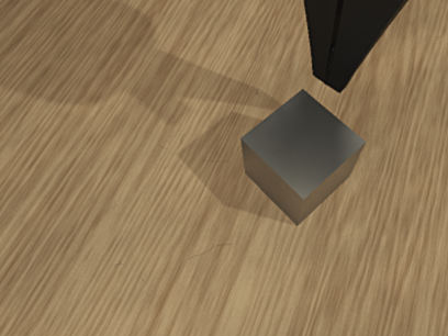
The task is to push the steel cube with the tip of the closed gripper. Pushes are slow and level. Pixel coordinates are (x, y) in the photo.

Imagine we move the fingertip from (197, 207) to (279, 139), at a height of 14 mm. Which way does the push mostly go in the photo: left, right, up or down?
right

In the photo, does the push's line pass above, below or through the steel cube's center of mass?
Above it

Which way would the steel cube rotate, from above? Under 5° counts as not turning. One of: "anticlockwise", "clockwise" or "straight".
clockwise
